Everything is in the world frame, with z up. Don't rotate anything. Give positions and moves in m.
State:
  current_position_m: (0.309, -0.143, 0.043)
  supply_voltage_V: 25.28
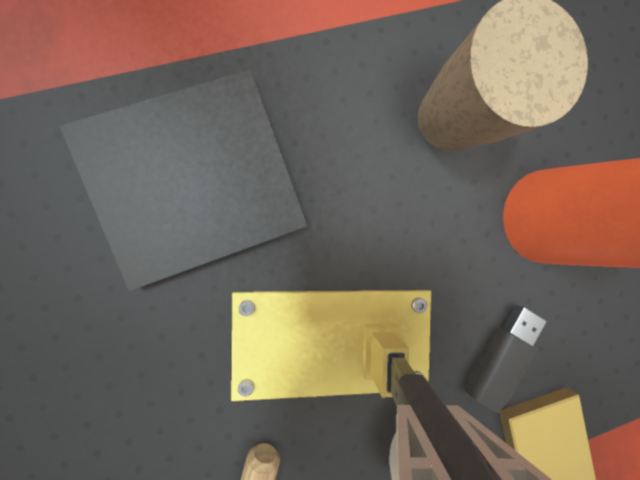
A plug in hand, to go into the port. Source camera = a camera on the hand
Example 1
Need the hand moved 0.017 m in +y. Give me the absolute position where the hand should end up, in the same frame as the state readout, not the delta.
(0.309, -0.126, 0.043)

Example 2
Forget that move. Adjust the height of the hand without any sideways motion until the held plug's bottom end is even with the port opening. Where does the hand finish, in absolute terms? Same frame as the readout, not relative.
(0.309, -0.143, 0.041)
